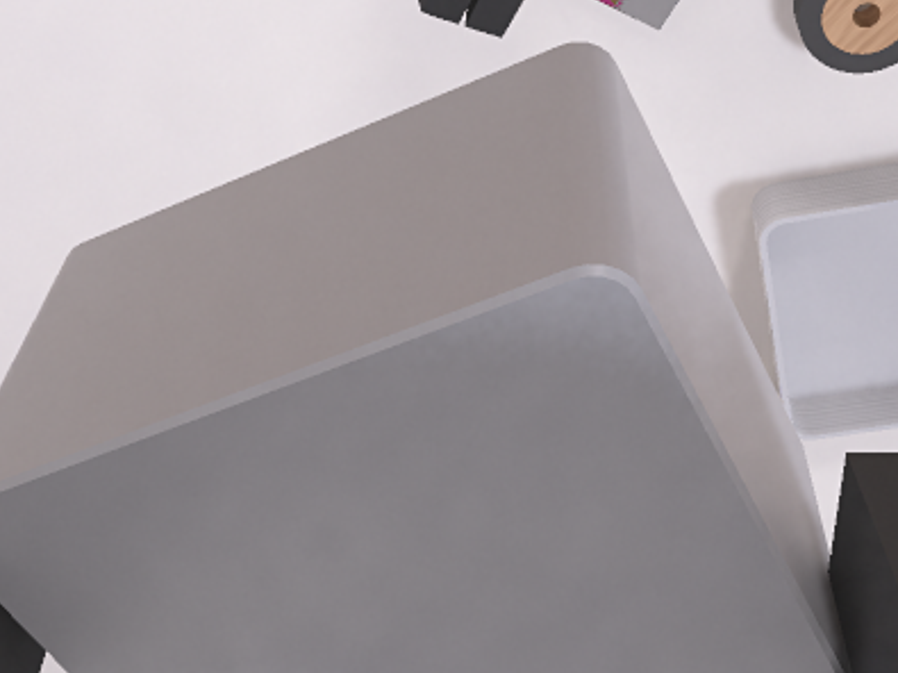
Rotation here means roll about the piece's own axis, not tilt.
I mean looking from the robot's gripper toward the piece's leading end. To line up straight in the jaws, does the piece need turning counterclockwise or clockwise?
clockwise

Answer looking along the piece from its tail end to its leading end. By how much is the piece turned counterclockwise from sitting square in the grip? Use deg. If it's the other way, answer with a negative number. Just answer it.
25

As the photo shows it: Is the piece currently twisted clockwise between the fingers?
no
